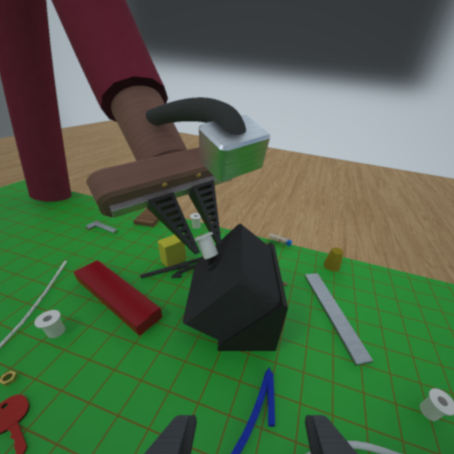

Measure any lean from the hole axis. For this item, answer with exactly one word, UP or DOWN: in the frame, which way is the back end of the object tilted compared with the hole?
UP
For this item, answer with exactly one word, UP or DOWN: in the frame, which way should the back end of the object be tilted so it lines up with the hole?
DOWN
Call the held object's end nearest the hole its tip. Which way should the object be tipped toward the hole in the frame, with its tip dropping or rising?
rising
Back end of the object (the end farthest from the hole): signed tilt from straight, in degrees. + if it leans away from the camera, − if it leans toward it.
9°
